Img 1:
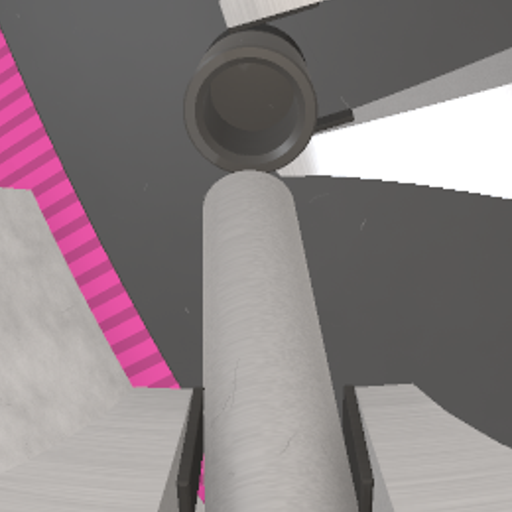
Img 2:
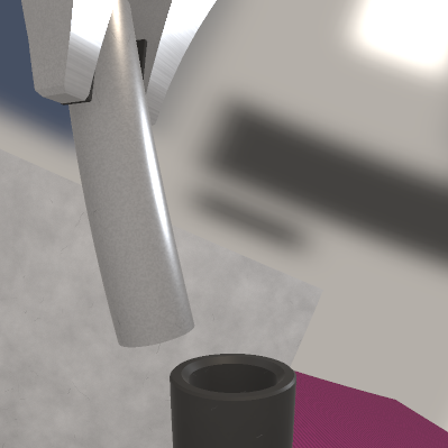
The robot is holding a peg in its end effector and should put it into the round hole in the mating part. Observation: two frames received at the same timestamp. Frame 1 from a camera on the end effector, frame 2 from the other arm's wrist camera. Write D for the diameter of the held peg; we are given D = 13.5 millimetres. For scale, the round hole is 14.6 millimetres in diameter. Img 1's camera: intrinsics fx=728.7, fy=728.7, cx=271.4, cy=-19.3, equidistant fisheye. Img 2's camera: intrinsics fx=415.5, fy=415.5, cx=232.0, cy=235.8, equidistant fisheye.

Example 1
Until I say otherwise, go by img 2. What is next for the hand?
Swing the peg's back end 12° right, pivoting on its tip. Shift the peg 12.6 mm right and 5.5 mm to the near side. Then push it straight in.
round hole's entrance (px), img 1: (250, 111)
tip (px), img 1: (248, 209)
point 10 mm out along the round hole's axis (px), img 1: (248, 128)
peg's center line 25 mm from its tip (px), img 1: (259, 319)
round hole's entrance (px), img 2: (233, 372)
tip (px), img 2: (156, 333)
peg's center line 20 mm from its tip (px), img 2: (129, 218)
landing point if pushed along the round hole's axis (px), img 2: (157, 361)
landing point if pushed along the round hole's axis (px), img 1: (249, 198)
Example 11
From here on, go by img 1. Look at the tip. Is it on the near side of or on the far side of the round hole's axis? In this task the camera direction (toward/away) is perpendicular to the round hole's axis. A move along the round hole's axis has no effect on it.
far side
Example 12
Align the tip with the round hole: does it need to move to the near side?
yes
